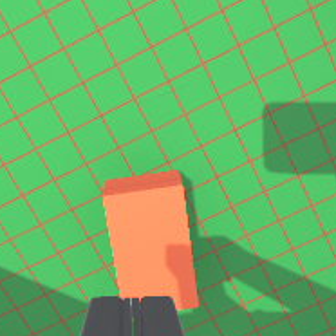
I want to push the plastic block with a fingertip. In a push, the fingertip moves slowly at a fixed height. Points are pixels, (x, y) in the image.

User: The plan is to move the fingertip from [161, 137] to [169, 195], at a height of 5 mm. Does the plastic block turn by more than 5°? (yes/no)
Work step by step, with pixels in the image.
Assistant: In the image, it goes mostly down.
The center of mass is at [151, 243]. Projected to the push's height, it's at [150, 238].
The push's line passes right of the center of mass.
Pushing down, right of the center of mass, turns it clockwise.
Answer: yes
